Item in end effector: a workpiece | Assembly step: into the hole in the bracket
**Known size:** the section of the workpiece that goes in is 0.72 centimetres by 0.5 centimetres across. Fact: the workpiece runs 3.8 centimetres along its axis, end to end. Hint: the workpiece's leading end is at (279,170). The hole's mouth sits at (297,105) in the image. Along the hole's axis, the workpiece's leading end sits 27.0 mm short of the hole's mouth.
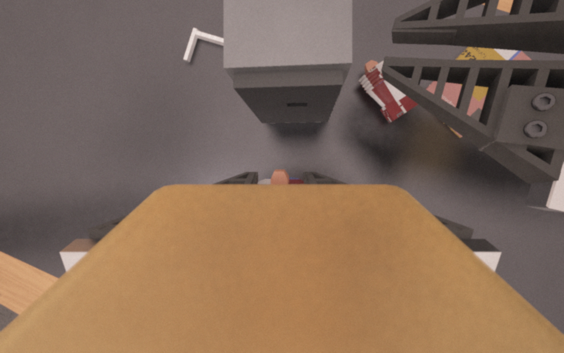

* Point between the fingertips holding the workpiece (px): (280,181)
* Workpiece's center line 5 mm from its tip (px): (280,181)
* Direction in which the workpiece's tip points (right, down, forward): [-0.05, -0.95, -0.31]
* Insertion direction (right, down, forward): [0.00, -1.00, 0.00]
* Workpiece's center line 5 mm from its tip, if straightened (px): (279,182)
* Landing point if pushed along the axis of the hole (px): (279,106)
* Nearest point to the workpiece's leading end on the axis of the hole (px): (297,170)
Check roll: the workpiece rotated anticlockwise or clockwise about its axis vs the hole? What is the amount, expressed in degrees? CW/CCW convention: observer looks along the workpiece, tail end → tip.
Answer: Hard to tell from this view: somewhere between 6° clockwise and 22° anticlockwise. A closer look or another angle would help.
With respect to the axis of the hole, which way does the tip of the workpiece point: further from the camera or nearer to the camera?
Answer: Nearer
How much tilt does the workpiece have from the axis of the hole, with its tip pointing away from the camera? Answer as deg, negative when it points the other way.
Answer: -18
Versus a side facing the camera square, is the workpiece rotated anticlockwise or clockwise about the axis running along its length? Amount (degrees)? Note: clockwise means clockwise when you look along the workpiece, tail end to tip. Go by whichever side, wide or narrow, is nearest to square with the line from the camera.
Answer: Can't tell exactly from this view: somewhere between 6° clockwise and 22° anticlockwise. I'd look again from closer, or from another side.
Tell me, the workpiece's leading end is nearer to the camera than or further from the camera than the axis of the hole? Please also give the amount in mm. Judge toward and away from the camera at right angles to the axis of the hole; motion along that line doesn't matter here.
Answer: Further, 1.6 mm
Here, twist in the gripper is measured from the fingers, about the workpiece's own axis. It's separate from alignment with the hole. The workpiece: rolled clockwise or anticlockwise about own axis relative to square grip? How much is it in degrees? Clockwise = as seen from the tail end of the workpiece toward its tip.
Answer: Can't tell exactly from this view: probably between 1° clockwise and 27° anticlockwise. I'd look again from closer, or from another side.
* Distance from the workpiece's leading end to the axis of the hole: 7.6 mm
